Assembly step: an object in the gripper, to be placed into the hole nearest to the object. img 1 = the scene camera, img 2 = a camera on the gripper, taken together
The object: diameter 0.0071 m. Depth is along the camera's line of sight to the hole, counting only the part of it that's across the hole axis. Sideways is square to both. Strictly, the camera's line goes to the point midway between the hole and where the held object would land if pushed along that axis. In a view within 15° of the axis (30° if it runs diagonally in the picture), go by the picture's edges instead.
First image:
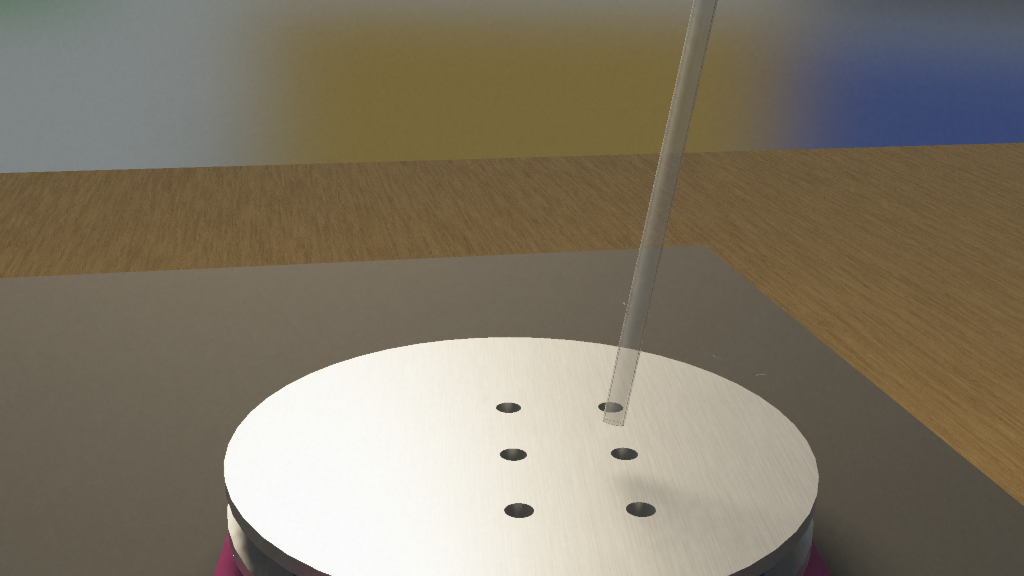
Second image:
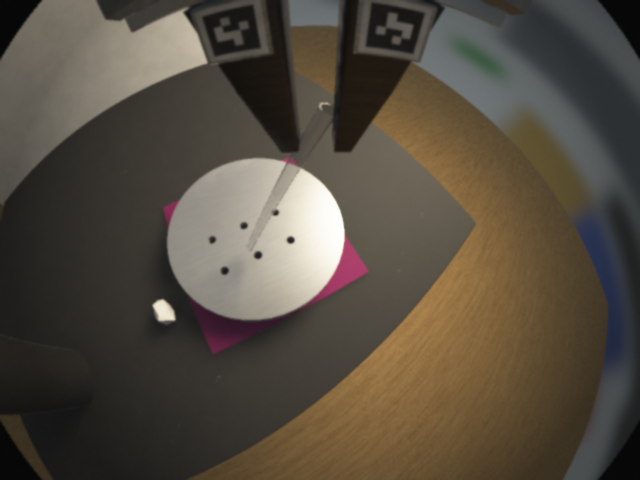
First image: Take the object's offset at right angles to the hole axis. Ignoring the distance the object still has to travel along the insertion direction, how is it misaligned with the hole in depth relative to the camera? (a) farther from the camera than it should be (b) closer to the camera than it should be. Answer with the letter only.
b
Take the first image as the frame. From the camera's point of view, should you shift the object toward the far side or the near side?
The far side
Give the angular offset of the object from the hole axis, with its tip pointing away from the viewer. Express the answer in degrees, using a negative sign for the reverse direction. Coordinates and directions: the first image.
-14
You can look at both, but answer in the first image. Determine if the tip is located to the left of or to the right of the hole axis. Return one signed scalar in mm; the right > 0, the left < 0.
-4
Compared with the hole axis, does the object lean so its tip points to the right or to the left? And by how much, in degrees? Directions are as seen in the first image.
Left, 9 degrees
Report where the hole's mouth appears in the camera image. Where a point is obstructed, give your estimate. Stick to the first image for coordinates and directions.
x=624, y=453
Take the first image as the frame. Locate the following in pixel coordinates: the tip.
x=613, y=422
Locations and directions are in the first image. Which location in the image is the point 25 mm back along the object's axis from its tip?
x=630, y=346
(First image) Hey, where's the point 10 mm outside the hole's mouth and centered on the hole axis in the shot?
x=625, y=425
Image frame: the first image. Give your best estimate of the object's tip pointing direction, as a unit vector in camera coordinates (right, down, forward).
[-0.20, 0.97, 0.11]
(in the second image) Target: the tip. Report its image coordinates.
x=249, y=247
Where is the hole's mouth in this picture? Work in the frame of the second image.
x=258, y=255
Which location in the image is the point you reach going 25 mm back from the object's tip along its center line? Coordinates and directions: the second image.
x=253, y=238
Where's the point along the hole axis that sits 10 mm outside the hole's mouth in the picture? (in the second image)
x=257, y=251
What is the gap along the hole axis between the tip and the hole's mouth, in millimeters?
14 mm
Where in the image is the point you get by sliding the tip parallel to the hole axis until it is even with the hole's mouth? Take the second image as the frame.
x=250, y=253
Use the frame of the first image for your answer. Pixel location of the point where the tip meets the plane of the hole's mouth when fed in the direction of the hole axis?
x=611, y=461
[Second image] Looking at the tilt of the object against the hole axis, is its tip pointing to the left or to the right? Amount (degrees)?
Left, 14 degrees
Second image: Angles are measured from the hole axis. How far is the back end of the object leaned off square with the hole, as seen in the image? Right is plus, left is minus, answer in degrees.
14°
